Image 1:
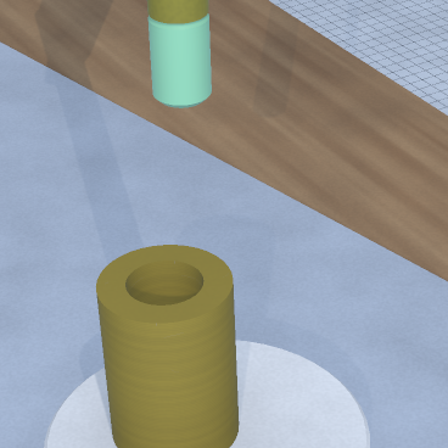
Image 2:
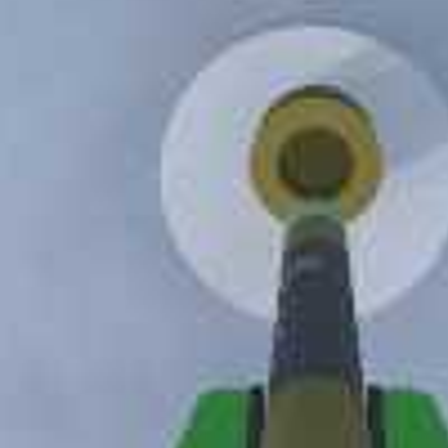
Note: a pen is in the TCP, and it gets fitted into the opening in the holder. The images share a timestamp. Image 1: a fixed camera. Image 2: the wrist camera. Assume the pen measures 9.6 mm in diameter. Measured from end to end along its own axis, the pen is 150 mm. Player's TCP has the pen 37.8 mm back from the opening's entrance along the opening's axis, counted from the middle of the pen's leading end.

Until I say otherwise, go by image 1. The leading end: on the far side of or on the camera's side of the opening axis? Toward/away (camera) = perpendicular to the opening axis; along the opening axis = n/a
Camera's side
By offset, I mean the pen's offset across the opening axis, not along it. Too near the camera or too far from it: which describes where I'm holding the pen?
Too near the camera.
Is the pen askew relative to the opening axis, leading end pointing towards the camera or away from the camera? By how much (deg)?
0 degrees
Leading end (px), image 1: [182, 97]
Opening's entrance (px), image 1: [164, 282]
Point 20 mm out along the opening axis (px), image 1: [157, 186]
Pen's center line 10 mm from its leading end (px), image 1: [179, 40]
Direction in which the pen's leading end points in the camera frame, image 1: [0.02, 0.80, 0.60]
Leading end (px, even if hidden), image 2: [315, 228]
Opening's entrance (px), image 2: [315, 165]
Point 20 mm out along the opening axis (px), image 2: [316, 179]
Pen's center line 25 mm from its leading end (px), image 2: [315, 258]
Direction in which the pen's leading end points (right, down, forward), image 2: [0.03, -0.08, 1.00]
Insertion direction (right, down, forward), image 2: [0.03, -0.07, 1.00]
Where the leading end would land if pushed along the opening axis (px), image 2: [315, 195]
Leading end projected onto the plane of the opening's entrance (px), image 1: [193, 286]
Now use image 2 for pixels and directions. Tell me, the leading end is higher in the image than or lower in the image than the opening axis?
Lower
